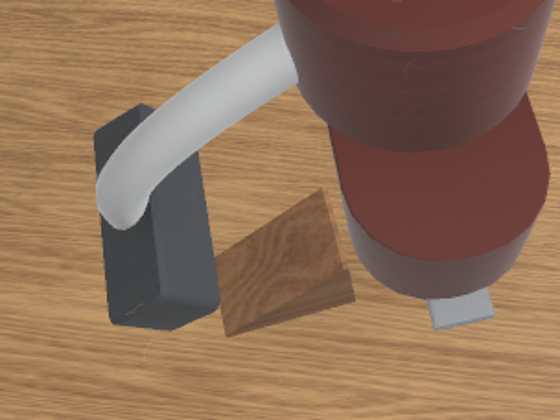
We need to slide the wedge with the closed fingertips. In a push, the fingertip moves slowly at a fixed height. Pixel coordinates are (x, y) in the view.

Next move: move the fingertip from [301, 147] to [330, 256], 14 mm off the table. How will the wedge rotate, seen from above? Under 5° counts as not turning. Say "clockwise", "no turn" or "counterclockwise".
clockwise
